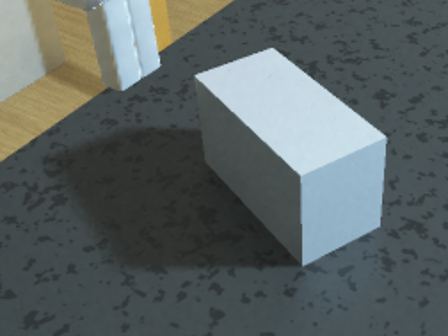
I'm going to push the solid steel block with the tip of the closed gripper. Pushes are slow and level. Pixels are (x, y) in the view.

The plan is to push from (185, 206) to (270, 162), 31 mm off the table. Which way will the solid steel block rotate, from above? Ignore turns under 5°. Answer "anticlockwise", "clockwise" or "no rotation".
no rotation

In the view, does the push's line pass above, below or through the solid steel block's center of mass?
Through it

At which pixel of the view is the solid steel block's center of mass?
(286, 150)

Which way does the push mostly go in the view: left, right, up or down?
right
